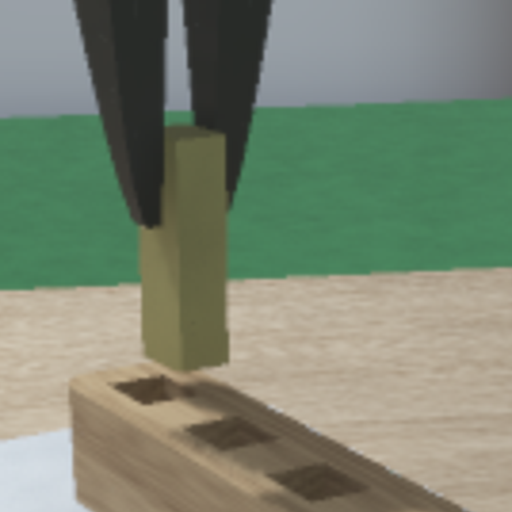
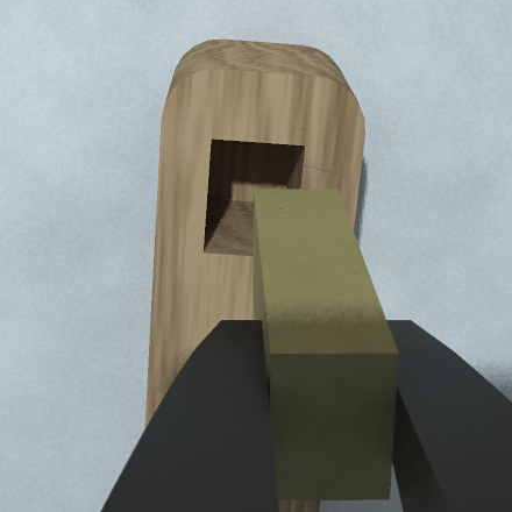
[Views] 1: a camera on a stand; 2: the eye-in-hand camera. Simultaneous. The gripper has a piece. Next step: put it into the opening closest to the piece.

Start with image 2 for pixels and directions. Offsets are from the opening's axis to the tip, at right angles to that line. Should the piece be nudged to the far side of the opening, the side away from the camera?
No
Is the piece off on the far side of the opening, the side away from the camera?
Yes
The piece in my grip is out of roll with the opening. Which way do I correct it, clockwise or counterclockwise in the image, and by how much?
Clockwise, by 4°.
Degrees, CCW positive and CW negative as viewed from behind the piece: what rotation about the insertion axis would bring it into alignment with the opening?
-4°
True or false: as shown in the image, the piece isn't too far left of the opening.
True
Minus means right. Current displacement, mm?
-7 mm
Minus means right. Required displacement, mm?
7 mm
